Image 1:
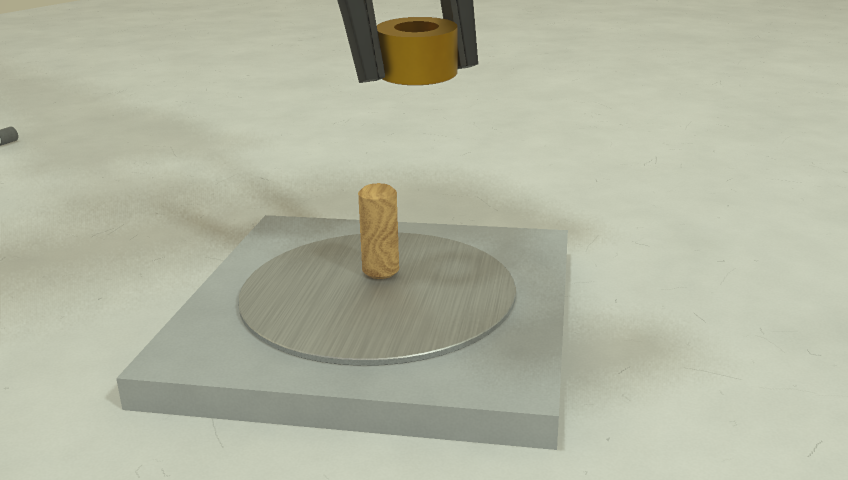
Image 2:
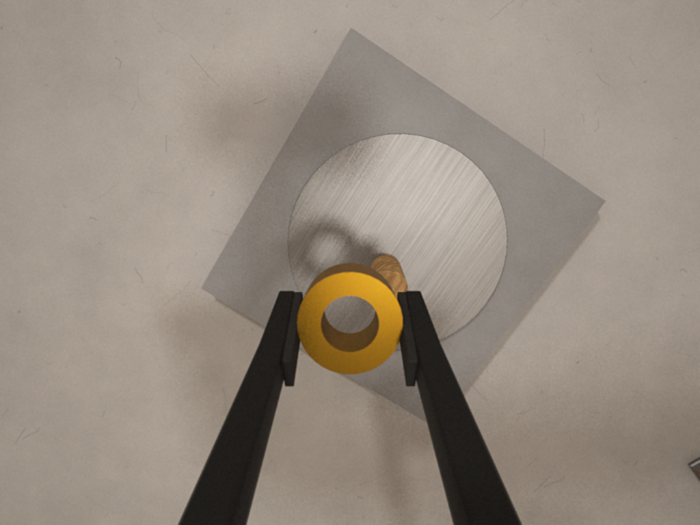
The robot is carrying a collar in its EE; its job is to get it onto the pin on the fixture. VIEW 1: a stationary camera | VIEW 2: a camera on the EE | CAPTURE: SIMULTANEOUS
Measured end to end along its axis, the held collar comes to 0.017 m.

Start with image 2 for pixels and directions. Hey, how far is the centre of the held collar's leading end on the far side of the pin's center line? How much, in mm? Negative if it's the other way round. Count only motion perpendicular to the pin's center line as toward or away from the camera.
-7.2

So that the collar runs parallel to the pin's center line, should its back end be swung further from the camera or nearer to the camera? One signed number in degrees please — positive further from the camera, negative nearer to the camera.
4

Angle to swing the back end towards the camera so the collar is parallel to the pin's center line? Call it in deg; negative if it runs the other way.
-4

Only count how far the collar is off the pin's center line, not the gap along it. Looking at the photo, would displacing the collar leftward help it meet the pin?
No

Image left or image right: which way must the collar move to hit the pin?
Image right

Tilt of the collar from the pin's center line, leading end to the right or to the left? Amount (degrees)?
Left, 2°

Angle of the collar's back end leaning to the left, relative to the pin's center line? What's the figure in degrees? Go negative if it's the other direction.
-2
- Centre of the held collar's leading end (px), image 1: (417, 73)
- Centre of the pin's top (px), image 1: (377, 188)
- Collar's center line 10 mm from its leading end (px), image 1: (416, 45)
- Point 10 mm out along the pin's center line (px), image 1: (376, 162)
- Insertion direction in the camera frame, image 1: [0.02, 0.92, 0.40]
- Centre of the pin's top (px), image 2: (390, 289)
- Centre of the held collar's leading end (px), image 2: (349, 308)
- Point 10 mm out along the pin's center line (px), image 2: (391, 296)
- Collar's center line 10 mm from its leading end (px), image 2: (349, 317)
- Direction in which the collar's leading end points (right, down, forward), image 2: [0.00, -0.15, 0.99]
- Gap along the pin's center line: 43.3 mm
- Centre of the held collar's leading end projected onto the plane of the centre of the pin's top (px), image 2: (353, 274)
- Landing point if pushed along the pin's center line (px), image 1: (420, 187)
